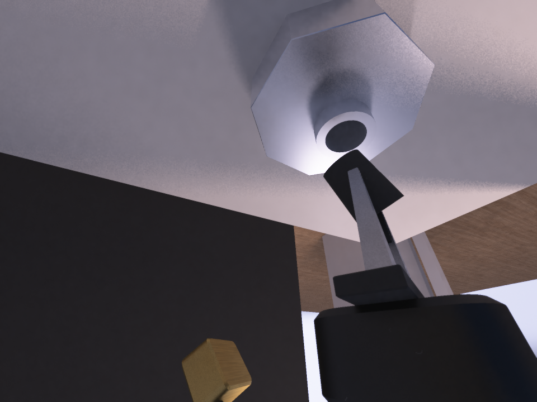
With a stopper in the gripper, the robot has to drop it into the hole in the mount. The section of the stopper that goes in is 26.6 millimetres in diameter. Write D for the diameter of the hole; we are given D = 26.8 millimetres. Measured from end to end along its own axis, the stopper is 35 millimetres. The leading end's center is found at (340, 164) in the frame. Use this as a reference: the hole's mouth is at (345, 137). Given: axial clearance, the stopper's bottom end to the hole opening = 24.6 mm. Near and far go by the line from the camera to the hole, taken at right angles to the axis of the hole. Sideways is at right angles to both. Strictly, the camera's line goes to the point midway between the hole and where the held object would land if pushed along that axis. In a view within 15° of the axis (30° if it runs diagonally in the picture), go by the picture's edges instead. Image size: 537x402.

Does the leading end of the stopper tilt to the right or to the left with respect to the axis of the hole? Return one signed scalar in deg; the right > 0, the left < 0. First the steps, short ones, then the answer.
Leading end at (340, 164)
30 mm back along its center line: (374, 203)
If it were straight, that would be at (351, 205)
The difference has a component of 22.1 px to the right
At about 1.98 px/mm, that's 22.1 / 1.98 = 11.2 mm
Its back end leans asin(11.2 / 30) = 22° that way, so its leading end points to the left
Final answer: -22
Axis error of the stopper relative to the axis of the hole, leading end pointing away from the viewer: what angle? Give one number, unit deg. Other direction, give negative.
-26
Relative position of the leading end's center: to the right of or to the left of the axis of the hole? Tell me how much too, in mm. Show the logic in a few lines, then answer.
Leading end at (340, 164), hole at (345, 137)
Gap along the axis ≈ 24.6 mm
Pushed straight in, it lands at (333, 137)
Its miss has a component of 11.8 px to the left
Scale that way ≈ 1.61 px/mm
Offset = 11.8 / 1.61 = 7.3 mm
Final answer: 7.3 mm left
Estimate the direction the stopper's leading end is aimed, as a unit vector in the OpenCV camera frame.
[-0.52, -0.79, 0.32]
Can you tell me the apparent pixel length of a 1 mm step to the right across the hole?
1.6
